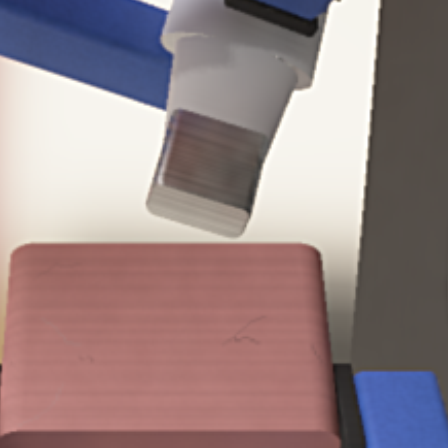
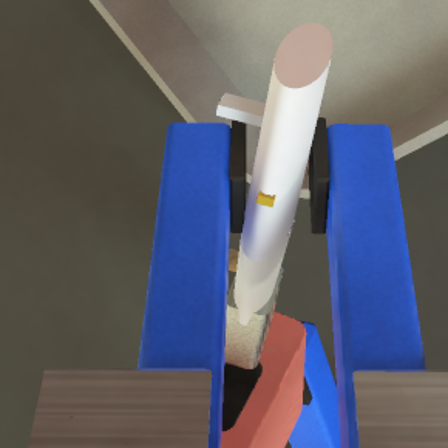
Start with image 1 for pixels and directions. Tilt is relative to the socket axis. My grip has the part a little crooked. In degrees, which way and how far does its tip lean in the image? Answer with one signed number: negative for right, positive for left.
14°

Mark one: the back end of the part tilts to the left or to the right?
right

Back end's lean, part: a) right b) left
a

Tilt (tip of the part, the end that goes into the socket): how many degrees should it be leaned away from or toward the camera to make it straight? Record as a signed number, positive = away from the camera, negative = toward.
-4°

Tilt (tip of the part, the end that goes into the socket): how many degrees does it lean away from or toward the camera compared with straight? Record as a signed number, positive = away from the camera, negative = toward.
4°

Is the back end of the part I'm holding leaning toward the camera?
Yes.

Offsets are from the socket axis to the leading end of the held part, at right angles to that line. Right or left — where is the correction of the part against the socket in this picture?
Left

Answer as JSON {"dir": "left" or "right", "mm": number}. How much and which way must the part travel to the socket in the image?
{"dir": "left", "mm": 4.7}

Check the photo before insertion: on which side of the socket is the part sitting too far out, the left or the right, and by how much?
The right, 4.7 mm

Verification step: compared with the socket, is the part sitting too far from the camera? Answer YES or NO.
NO
